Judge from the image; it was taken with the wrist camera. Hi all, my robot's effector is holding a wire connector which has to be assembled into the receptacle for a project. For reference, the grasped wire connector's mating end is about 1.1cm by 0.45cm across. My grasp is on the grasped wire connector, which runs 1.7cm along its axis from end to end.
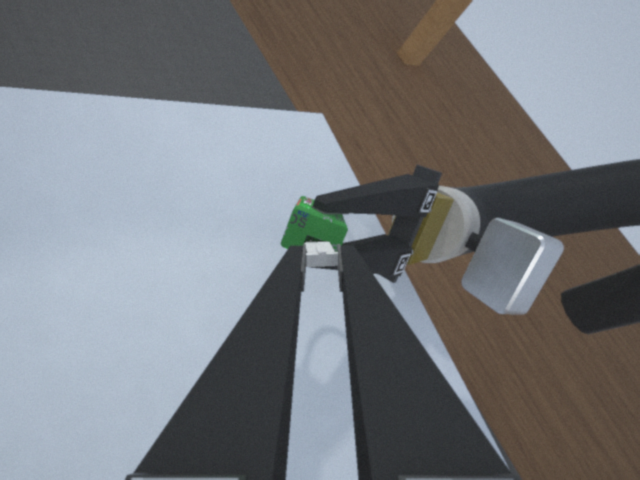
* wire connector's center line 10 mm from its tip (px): (320, 254)

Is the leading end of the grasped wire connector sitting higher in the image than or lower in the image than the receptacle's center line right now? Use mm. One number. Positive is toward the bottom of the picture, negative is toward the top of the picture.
-0.1
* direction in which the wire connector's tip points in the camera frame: [-0.14, -0.29, 0.95]
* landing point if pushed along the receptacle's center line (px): (317, 243)

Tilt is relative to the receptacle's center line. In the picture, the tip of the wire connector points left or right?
left
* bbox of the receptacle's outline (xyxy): [303, 234, 330, 253]
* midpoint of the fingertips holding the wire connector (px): (321, 253)

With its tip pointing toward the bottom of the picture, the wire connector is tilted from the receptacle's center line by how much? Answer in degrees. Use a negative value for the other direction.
-3
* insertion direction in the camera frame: [0.01, -0.24, 0.97]
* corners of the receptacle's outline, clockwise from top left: (306, 234), (330, 243), (326, 253), (303, 244)
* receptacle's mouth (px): (316, 244)
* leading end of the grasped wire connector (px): (316, 247)

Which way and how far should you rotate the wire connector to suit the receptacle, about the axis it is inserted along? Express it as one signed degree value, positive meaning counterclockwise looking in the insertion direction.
-21°

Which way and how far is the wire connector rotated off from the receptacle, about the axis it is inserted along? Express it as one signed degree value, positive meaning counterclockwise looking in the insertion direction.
+21°
